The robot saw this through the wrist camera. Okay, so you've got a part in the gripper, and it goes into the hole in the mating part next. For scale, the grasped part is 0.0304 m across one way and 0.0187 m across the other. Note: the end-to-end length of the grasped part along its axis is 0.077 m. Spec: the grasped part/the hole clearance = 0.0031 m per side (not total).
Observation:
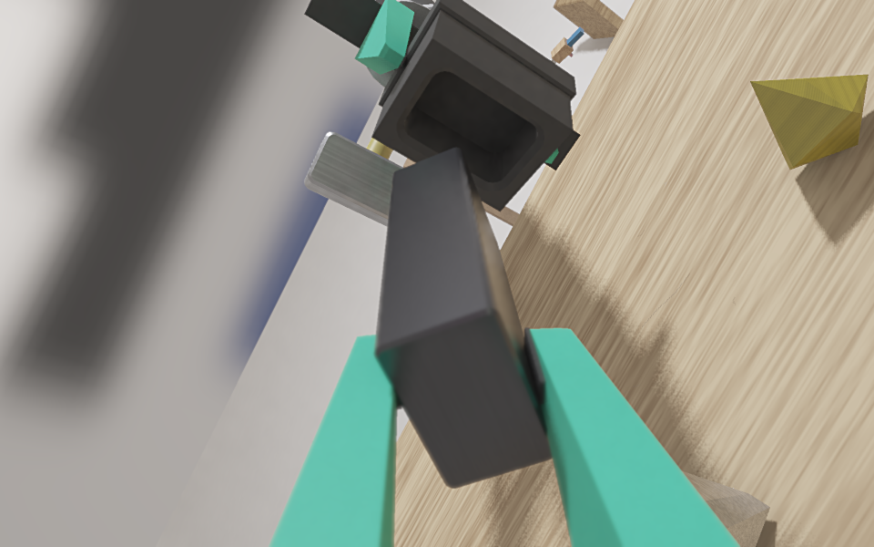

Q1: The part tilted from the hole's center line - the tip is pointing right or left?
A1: left
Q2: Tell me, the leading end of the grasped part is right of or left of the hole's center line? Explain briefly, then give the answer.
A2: Tip at [446, 210], hole at [469, 133]
Gap along the axis ≈ 35.5 mm
Pushed straight in, it lands at [458, 140]
Its miss has a component of 9.7 px left
Scale that way ≈ 3.3 px/mm
Offset = 9.7 / 3.3 = 2.9 mm
Final answer: left
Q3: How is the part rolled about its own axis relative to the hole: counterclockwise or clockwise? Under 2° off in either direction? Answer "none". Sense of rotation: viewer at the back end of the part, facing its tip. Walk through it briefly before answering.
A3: Across its tip, its midline runs from [416, 222] to [478, 198]
Matched to the hole, that would run from [429, 236] to [465, 183]
So it's rolled about 36° clockwise
Final answer: clockwise
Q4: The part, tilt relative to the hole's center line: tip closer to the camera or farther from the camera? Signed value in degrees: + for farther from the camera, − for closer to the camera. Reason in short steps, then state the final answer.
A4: Tip at [446, 210]
50 mm back along its center line: [458, 312]
If it were straight, that would be at [421, 361]
The difference has a component of 46.0 px closer to the camera
At about 3.35 px/mm, that's 46.0 / 3.35 = 13.7 mm
Its back end leans asin(13.7 / 50) = 16° that way, so its tip points farther from the camera
Final answer: 16
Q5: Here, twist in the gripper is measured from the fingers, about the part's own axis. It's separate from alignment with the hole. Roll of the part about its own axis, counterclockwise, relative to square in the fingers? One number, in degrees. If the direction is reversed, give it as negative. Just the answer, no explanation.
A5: 21
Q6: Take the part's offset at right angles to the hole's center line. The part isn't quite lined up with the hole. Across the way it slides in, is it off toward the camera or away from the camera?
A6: away
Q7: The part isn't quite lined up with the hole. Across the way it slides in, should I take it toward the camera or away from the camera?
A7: toward
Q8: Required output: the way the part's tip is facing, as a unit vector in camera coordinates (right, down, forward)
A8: [-0.03, -0.47, 0.88]
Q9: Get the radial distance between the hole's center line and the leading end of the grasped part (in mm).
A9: 4.0
